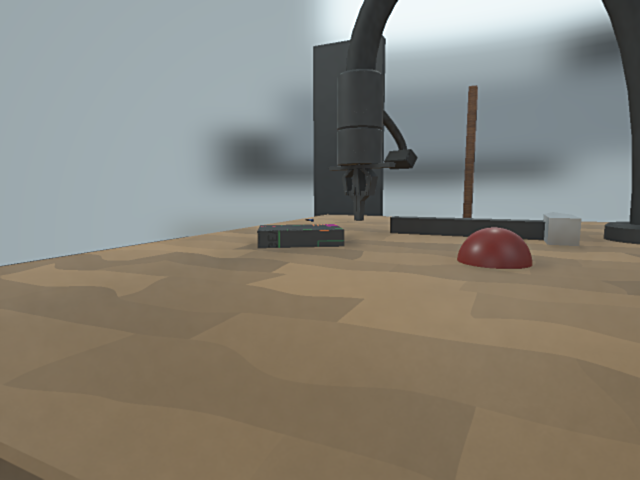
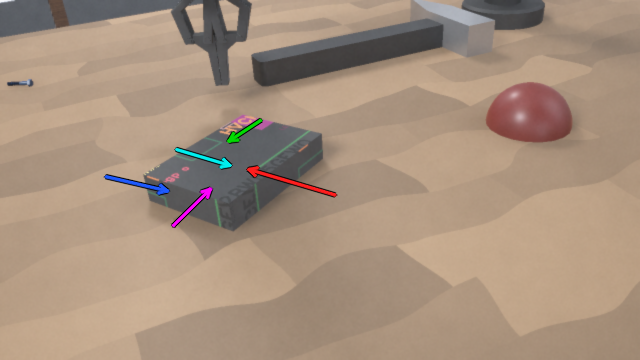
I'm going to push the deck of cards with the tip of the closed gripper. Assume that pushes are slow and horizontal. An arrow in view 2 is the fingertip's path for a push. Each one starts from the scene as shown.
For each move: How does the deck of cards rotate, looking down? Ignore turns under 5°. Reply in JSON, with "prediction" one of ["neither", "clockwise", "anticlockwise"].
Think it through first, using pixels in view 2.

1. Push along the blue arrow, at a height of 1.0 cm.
Center of mass: [238, 165]
Path: [106, 176] to [167, 190]
Looking along the push, its line passes 4.2 cm right of the center of mass.
Pushing on the right turns it counterclockwise.
Answer: {"prediction": "anticlockwise"}

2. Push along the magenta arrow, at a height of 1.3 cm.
Center of mass: [238, 165]
Path: [173, 225] to [210, 189]
The line of the push goes through the center of mass.
That leaves almost no lever to turn it.
Answer: {"prediction": "neither"}

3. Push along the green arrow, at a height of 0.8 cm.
Center of mass: [238, 165]
Path: [260, 120] to [229, 141]
Looking along the push, its line passes 3.1 cm right of the center of mass.
Pushing on the right turns it counterclockwise.
Answer: {"prediction": "anticlockwise"}
